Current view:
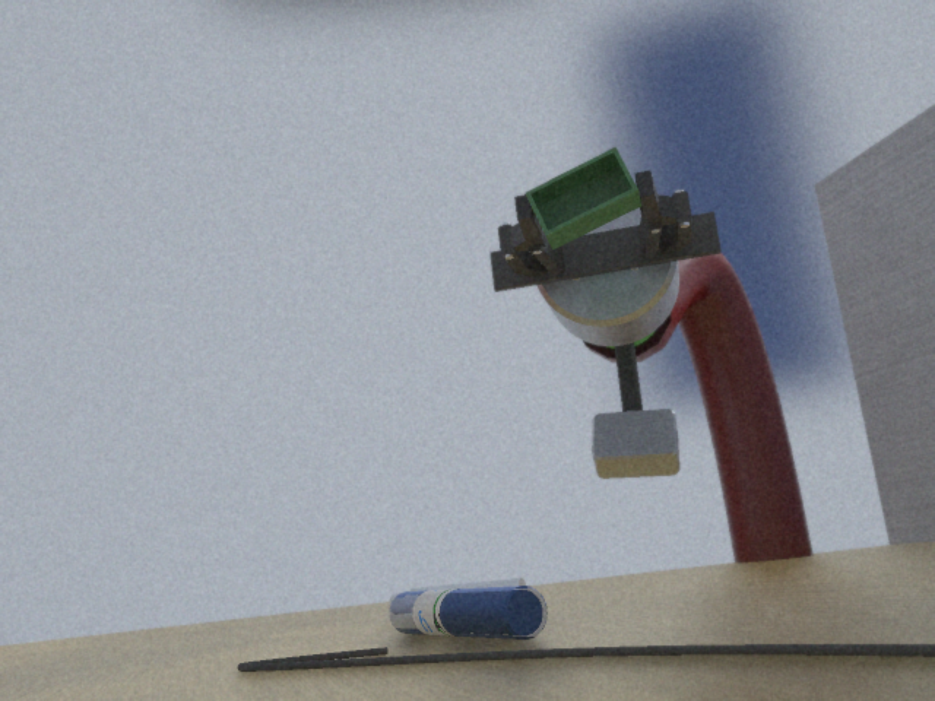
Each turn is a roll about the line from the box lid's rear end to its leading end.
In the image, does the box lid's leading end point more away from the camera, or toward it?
toward

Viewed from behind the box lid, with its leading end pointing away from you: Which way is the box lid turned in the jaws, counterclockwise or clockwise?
clockwise
